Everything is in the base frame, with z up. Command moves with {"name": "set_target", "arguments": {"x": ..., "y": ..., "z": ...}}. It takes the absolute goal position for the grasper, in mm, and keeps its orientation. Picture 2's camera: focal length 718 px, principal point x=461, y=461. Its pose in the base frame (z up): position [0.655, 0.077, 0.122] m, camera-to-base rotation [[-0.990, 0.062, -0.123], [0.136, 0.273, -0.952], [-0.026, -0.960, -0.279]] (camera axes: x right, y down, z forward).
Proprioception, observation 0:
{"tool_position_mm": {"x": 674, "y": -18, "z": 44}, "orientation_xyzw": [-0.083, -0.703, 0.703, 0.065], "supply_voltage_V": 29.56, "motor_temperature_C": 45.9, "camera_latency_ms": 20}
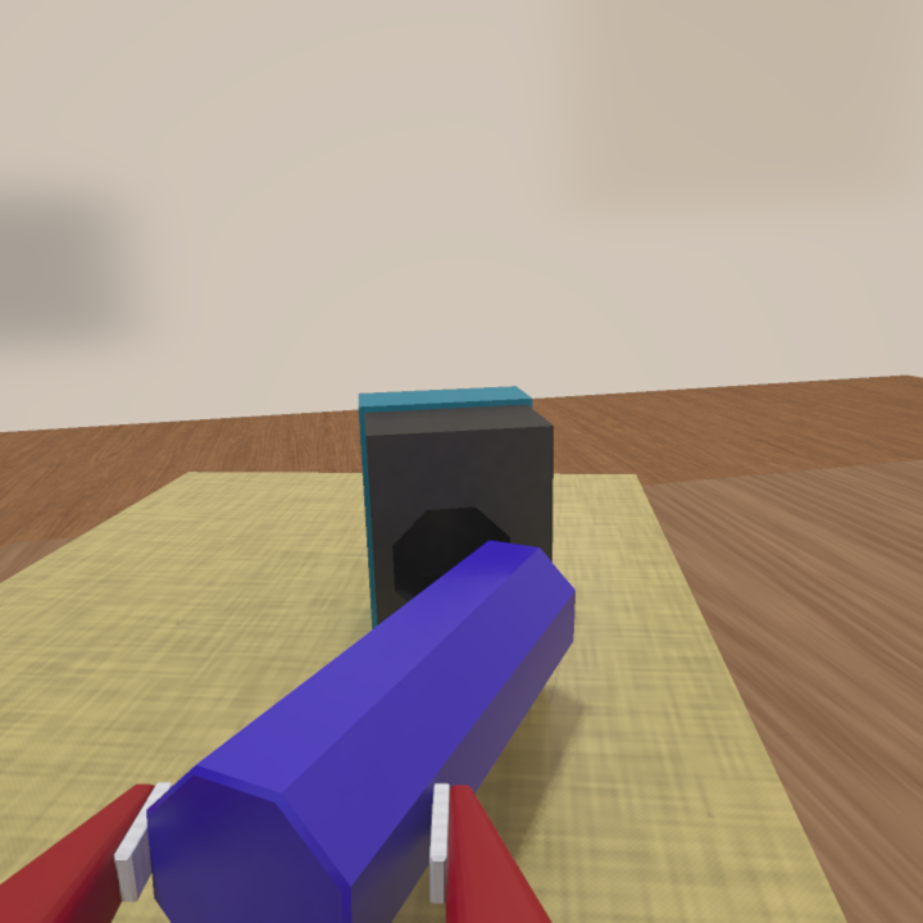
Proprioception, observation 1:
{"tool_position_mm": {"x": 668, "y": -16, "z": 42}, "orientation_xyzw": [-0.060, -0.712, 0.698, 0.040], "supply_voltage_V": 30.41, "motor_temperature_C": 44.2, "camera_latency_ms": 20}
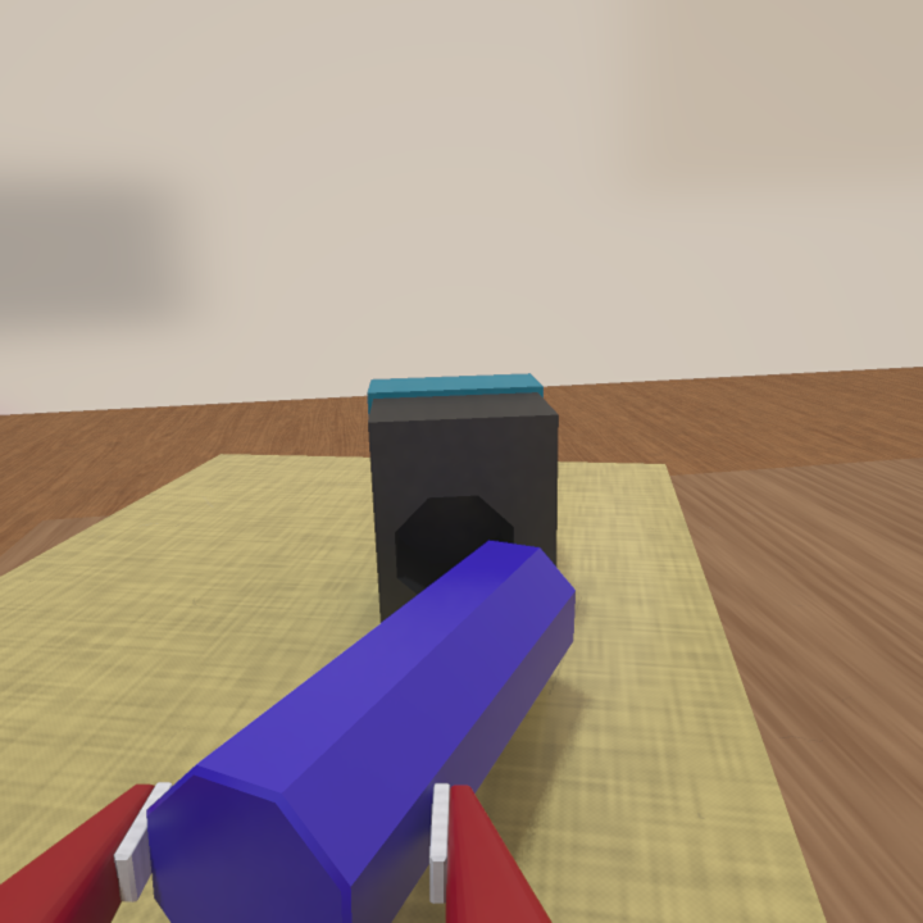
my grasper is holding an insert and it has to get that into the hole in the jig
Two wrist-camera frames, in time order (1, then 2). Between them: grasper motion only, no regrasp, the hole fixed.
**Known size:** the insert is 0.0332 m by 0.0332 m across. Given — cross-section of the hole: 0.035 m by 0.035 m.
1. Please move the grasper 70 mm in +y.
{"name": "set_target", "arguments": {"x": 668, "y": 54, "z": 42}}

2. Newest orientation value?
[-0.060, -0.712, 0.698, 0.040]
